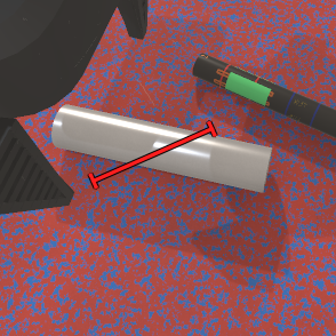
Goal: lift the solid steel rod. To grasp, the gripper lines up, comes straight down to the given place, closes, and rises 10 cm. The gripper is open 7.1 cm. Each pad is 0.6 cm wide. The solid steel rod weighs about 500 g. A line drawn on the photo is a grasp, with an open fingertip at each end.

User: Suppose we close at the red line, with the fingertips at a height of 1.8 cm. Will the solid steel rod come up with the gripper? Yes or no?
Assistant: No
